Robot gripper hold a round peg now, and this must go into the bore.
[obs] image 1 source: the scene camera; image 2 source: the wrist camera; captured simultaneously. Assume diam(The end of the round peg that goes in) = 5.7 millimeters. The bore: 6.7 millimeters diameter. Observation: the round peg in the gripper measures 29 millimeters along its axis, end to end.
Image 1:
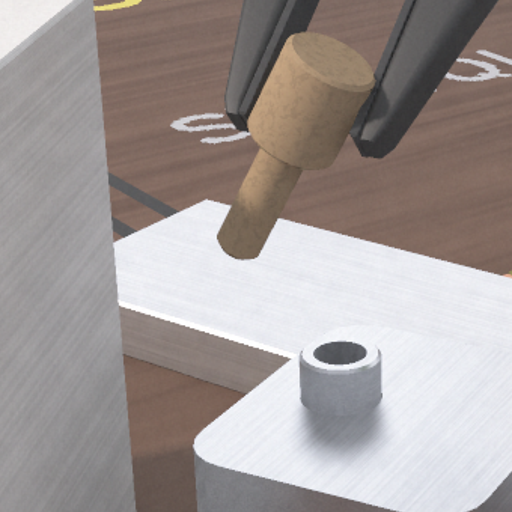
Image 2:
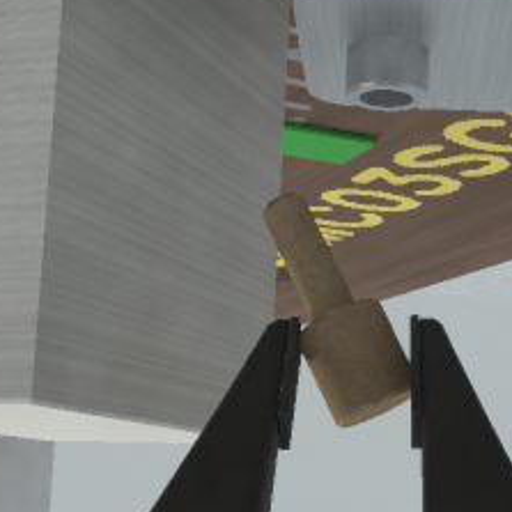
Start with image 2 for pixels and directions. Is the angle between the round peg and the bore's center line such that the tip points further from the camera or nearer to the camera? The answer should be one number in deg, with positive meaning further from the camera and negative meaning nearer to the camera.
+5
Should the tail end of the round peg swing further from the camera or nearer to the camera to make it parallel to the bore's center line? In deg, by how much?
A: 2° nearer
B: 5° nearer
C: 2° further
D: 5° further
D
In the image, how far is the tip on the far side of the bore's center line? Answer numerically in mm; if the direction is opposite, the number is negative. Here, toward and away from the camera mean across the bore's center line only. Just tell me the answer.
+3.6
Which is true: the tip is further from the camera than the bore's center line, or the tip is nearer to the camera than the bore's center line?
further
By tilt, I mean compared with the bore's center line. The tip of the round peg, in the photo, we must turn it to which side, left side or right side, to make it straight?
right
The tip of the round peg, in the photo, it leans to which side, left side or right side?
left
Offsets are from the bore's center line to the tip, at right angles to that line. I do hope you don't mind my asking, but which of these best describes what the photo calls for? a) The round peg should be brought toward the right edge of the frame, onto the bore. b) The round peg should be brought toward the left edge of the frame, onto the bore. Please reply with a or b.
a
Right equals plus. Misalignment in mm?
-12.5 mm
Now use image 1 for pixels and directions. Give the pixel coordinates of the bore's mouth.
[340, 352]
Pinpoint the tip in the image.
[235, 249]
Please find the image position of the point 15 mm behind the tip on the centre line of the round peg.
[284, 153]
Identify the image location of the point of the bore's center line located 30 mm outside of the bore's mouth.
[334, 123]
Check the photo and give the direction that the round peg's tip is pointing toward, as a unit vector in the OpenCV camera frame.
[-0.45, 0.74, 0.50]
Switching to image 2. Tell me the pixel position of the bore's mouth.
[386, 98]
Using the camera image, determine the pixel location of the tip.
[280, 201]
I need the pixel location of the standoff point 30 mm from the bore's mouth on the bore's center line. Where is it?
[376, 338]
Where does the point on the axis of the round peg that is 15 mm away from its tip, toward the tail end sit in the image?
[331, 307]
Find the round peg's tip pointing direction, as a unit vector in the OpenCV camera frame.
[-0.43, -0.88, 0.18]
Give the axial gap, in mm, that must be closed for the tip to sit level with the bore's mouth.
12.7 mm
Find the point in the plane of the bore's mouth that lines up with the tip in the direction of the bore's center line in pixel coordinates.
[285, 102]
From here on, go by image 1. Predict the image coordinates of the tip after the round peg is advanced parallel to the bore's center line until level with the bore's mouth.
[240, 343]
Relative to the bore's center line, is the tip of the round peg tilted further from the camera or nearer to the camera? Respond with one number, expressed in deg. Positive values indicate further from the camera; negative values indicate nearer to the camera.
+12
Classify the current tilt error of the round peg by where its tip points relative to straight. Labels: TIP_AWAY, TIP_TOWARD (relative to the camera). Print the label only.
TIP_AWAY
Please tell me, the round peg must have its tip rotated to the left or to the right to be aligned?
To the right.
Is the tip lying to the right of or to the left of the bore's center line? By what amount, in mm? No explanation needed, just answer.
12.4 mm left
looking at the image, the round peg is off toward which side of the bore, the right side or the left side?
the left side
